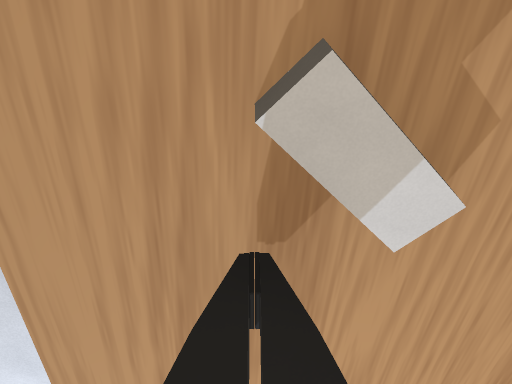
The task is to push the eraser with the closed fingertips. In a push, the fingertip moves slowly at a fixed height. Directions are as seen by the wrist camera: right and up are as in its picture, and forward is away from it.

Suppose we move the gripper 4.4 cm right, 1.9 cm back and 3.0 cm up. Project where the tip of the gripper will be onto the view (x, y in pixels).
(416, 172)

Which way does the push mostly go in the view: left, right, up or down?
right

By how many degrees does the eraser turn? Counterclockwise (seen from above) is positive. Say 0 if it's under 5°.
45

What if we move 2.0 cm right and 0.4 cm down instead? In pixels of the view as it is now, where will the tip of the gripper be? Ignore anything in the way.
(315, 280)
